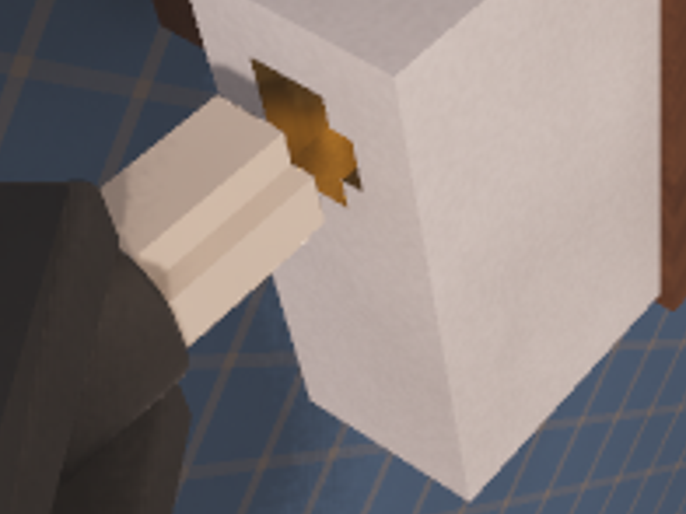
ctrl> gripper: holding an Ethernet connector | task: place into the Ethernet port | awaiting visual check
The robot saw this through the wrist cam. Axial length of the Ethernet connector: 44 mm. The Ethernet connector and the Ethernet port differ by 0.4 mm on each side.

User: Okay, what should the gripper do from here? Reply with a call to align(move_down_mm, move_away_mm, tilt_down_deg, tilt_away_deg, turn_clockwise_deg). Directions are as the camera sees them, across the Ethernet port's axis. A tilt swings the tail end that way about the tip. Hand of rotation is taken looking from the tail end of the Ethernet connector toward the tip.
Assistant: align(-0.2, 0.2, 0, 0, 0)

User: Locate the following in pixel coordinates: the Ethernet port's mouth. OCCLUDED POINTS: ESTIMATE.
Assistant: (300, 134)

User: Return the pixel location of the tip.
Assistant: (267, 166)

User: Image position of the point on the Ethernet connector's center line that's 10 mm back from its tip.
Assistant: (171, 248)

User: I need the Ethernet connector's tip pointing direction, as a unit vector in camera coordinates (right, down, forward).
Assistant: [0.57, -0.65, 0.50]

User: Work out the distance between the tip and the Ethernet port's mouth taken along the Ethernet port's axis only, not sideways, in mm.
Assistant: 3.9

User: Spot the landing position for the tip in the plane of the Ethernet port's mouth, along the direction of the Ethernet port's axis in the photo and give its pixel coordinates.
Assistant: (303, 136)

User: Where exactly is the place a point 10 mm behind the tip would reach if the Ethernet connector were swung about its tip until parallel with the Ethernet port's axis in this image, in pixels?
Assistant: (171, 248)
